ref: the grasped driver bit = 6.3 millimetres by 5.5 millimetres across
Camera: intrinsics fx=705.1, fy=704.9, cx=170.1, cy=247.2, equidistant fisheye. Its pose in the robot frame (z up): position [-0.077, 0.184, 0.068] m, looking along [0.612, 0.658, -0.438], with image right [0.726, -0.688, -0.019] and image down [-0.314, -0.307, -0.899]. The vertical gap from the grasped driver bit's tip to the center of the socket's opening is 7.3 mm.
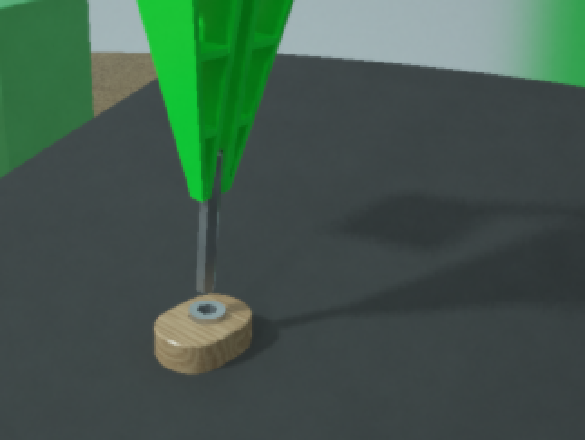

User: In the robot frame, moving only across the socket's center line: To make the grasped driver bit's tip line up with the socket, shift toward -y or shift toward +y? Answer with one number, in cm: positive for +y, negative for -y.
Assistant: -0.1
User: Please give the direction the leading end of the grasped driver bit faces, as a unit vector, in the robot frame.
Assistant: [0.01, 0.07, -1.00]
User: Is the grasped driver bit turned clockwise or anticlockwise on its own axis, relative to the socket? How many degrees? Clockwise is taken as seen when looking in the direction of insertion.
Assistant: Unclear from this view: probably between 25.0° clockwise and 17.0° anticlockwise. I'd look again from closer, or from another side.
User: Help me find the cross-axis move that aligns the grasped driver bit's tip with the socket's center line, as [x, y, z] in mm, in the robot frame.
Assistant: [0.0, -0.9, 0.0]
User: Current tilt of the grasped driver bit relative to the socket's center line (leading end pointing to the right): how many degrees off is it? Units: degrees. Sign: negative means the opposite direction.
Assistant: -2.5
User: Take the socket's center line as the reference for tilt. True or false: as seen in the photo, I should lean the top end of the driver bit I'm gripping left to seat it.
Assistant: True
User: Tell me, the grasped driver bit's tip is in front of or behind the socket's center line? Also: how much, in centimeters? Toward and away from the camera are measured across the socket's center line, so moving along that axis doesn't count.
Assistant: 0.1 cm behind
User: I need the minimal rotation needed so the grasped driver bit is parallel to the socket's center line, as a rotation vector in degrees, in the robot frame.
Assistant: [-4, 1, 0]
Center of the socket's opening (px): (207, 309)
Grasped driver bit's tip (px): (205, 288)
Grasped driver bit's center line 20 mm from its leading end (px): (208, 233)
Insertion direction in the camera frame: [0.02, 0.90, 0.44]
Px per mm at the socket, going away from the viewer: 1.6
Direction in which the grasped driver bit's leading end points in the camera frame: [-0.02, 0.87, 0.49]
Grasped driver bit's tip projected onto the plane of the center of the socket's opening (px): (205, 308)
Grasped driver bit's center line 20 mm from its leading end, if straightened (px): (205, 231)
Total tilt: 4.3°
